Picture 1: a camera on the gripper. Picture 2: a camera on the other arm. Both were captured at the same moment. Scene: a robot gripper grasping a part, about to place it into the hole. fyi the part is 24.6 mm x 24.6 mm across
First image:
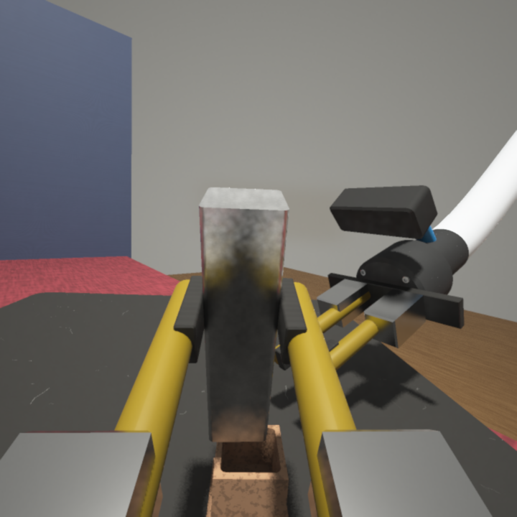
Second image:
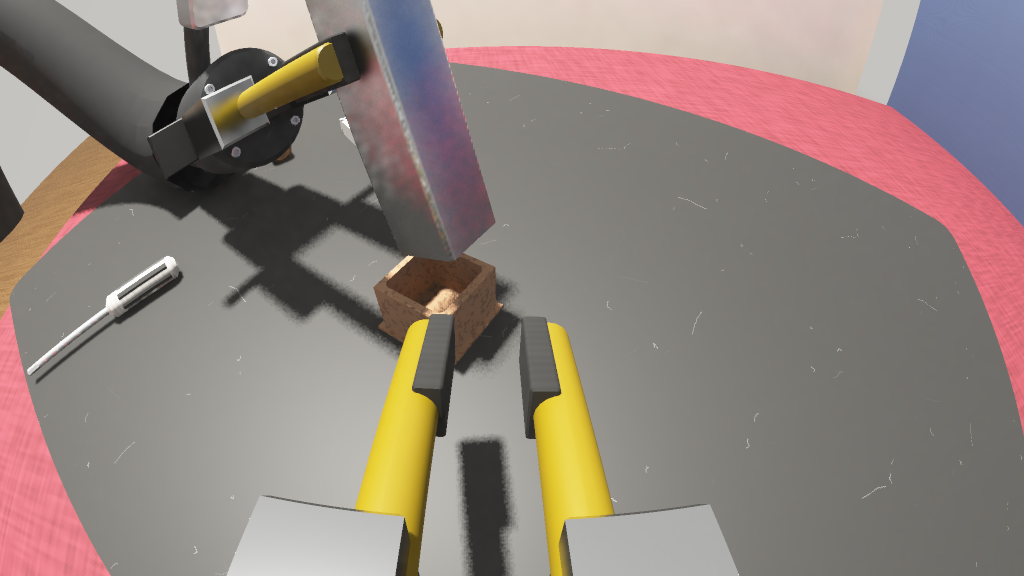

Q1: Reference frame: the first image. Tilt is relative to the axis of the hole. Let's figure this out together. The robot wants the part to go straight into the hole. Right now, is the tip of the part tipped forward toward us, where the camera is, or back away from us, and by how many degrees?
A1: Back away from us, 18 degrees.
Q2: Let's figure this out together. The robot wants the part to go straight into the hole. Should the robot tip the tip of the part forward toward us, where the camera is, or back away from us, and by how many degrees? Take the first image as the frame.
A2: Forward toward us, 18 degrees.
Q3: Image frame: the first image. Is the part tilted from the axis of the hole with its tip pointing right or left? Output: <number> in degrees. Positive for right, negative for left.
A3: 1
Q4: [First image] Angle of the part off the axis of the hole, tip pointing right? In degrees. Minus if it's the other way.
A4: 1
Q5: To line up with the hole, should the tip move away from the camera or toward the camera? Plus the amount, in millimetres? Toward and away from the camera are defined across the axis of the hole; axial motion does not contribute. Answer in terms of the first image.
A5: 2.6 mm toward
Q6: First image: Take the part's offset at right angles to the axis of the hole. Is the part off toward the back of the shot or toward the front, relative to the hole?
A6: Toward the back
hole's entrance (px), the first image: (250, 448)
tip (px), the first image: (238, 414)
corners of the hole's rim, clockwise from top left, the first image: (223, 427), (274, 428), (281, 472), (219, 472)
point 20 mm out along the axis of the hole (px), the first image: (252, 407)
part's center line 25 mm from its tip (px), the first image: (239, 375)
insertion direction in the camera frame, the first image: [-0.06, 0.99, 0.14]
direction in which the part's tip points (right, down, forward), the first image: [-0.05, 0.90, 0.44]
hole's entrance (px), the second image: (434, 276)
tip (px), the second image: (447, 237)
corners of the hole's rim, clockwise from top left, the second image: (383, 284), (428, 243), (484, 267), (441, 315)
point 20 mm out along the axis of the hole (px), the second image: (427, 231)
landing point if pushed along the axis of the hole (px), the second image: (451, 268)
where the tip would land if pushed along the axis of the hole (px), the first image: (236, 442)
